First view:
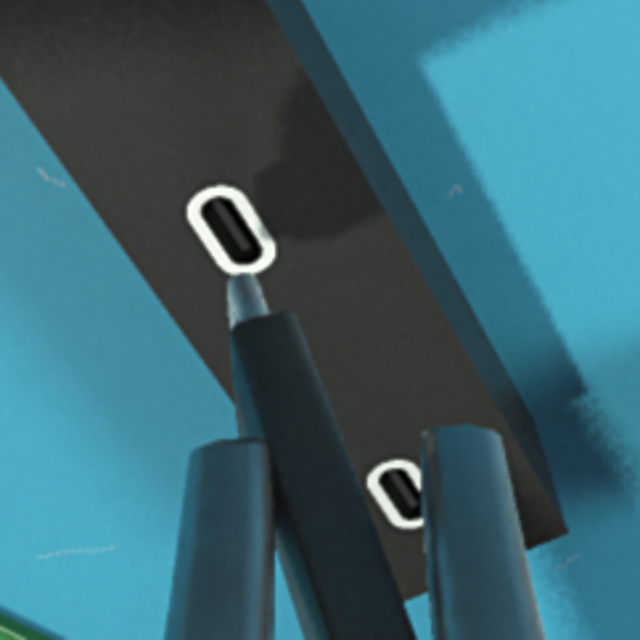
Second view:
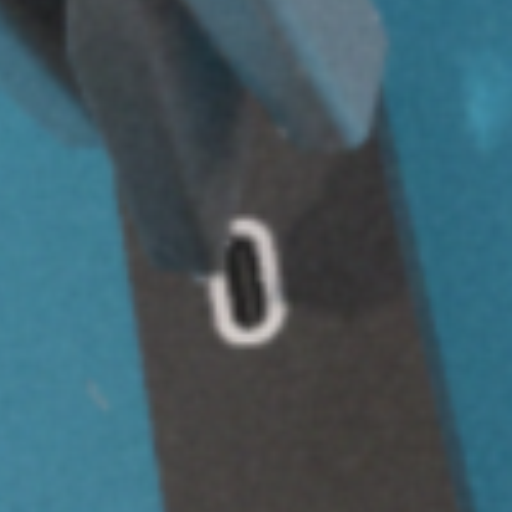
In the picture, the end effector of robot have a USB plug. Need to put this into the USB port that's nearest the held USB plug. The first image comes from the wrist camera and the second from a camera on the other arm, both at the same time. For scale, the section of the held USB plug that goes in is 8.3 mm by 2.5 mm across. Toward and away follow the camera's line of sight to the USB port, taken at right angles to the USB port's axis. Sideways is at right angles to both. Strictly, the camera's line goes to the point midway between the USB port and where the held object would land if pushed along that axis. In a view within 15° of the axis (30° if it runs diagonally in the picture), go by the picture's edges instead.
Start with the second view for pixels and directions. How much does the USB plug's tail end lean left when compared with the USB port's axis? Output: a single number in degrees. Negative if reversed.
-5

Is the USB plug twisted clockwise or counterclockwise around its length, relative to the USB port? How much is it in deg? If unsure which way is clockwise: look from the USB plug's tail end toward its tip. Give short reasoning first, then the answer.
Across its tip, its midline runs from [198, 230] to [231, 234]
Matched to the USB port, that would run from [198, 236] to [232, 229]
So it's rolled about 21° clockwise
Answer: Clockwise, 21°

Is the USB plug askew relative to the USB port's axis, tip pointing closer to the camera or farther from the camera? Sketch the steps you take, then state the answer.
If it were straight, the USB plug would be seen about 30° from end-on
It's seen about 25° from end-on
Its tail end leans 30 - 25 = 5° closer to the camera, so its tip points farther from the camera
Answer: Farther

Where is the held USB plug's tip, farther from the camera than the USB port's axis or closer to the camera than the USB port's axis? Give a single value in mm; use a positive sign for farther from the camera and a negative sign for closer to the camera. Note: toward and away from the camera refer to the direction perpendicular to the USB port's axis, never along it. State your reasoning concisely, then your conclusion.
The second view: tip at [215, 232], USB port at [244, 281]
The first view: tip at [243, 306], USB port at [231, 231]
Let g be the gap along the axis, d the offset away from the second view's camera, and s the offset to the right in the second view
s ≈ 0.0 mm
In the second view it looks 4.3 mm out along the axis: 0.48 g + 0.88 d = 4.3
In the first view it looks 6.2 mm out along the axis: 0.68 g - 0.59 d - 0.43 s = 6.2
Solving: g = 9.1 mm, d = -0.1 mm
Answer: -0.1

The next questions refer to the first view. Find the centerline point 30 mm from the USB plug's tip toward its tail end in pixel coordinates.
[348, 611]

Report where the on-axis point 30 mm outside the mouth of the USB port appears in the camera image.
[273, 513]

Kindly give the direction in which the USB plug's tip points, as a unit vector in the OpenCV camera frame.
[-0.33, -0.54, 0.77]

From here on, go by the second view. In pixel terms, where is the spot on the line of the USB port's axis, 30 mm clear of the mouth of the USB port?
[135, 100]

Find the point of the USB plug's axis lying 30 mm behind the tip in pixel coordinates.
[156, 47]

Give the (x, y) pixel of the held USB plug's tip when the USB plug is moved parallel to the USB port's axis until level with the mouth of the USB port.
[244, 281]

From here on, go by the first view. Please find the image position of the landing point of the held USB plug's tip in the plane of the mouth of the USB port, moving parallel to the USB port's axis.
[232, 231]
